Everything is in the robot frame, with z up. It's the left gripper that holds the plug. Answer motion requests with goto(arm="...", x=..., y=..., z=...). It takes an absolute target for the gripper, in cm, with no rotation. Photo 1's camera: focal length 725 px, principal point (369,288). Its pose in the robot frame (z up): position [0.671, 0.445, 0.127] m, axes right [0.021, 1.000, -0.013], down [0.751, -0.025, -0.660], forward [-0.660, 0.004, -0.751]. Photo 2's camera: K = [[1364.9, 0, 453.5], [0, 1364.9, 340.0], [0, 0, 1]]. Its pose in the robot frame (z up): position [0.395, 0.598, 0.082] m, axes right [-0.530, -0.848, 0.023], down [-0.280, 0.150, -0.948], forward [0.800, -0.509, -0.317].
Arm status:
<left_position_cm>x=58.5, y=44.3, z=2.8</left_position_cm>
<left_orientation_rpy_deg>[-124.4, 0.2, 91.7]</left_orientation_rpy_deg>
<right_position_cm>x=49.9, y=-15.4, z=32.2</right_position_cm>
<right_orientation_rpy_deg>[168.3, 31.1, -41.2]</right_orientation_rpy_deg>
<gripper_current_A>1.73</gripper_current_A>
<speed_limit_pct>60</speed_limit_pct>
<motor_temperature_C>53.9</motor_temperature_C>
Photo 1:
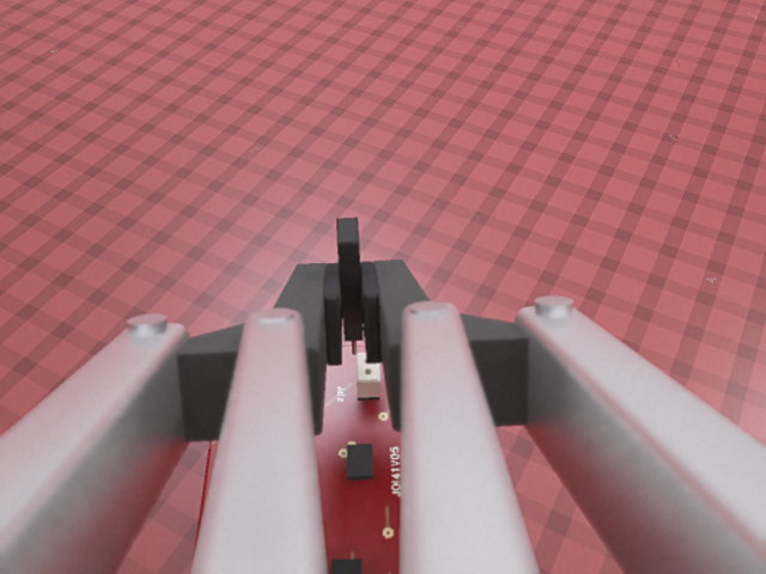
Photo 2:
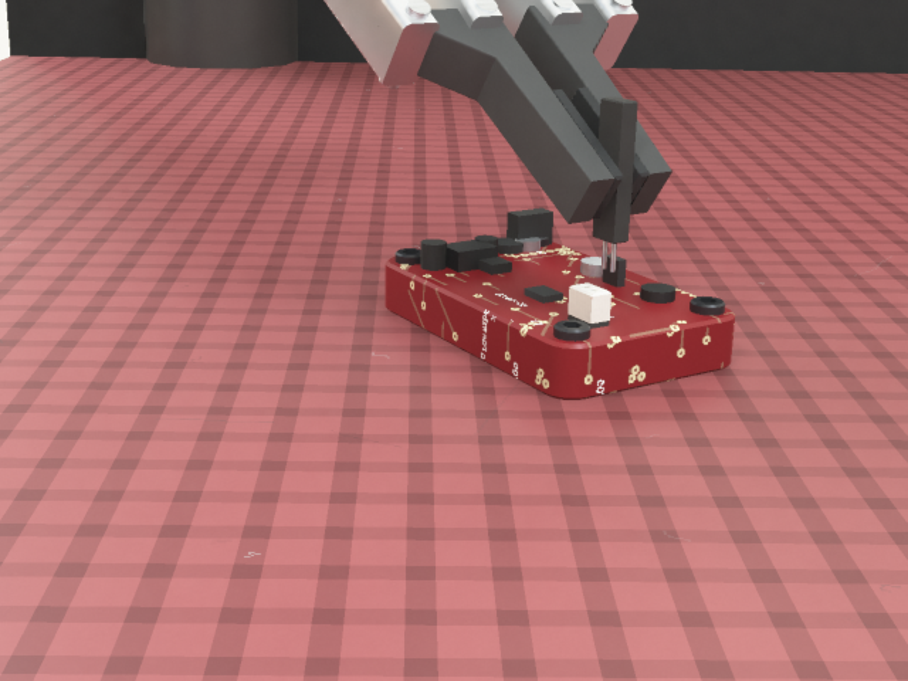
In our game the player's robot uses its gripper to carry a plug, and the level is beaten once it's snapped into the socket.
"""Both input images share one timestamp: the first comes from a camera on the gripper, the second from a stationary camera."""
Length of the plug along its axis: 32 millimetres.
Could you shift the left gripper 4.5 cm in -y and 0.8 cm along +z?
goto(arm="left", x=58.5, y=39.8, z=3.6)

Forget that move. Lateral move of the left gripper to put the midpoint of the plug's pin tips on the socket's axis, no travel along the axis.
goto(arm="left", x=58.7, y=44.6, z=2.8)
